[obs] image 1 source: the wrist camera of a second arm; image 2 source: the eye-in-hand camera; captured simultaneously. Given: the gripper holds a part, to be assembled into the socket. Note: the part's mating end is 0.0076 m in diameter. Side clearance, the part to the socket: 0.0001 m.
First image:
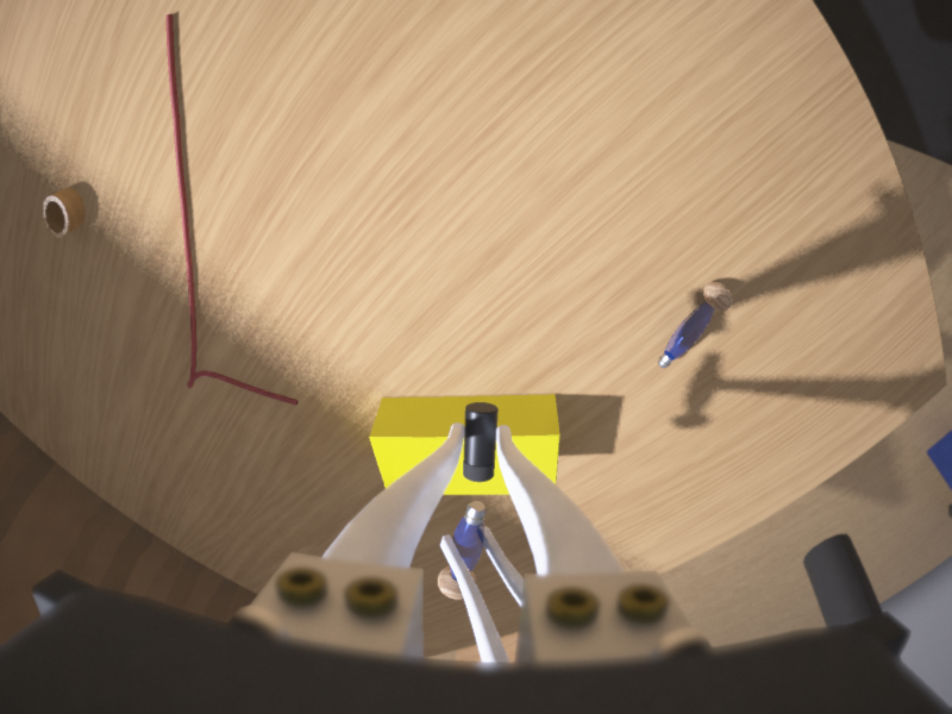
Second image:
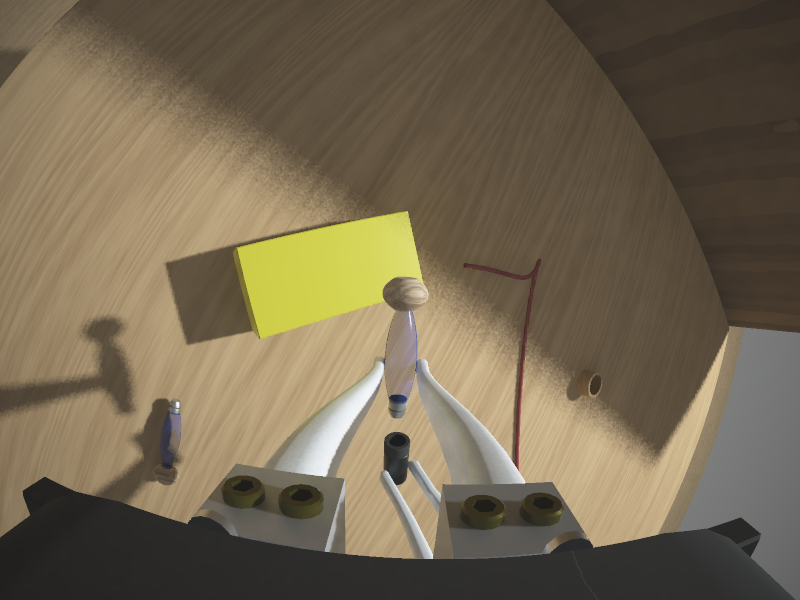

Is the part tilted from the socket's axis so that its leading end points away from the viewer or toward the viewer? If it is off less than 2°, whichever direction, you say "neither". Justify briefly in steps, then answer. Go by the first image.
Leading end at (477, 505)
50 mm back along its center line: (457, 579)
If it were straight, that would be at (472, 599)
The difference has a component of 16.7 px away from the viewer
At about 1.45 px/mm, that's 16.7 / 1.45 = 11.5 mm
Its tail end leans asin(11.5 / 50) = 13° that way, so its leading end points toward the viewer
Final answer: toward

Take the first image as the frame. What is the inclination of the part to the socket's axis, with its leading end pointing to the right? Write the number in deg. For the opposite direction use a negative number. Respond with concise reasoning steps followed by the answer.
Leading end at (477, 505)
50 mm back along its center line: (457, 579)
If it were straight, that would be at (472, 599)
The difference has a component of 15.9 px to the left
At about 2.25 px/mm, that's 15.9 / 2.25 = 7.1 mm
Its tail end leans asin(7.1 / 50) = 8° that way, so its leading end points to the right
Final answer: 8
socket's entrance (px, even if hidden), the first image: (478, 475)
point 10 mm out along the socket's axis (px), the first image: (477, 498)
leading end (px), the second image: (396, 415)
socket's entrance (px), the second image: (397, 440)
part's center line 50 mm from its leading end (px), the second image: (404, 299)
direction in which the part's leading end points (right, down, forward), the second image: [-0.07, 0.98, 0.18]
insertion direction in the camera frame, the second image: [-0.05, 0.89, 0.44]
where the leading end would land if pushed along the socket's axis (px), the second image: (395, 438)
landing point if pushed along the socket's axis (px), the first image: (479, 473)
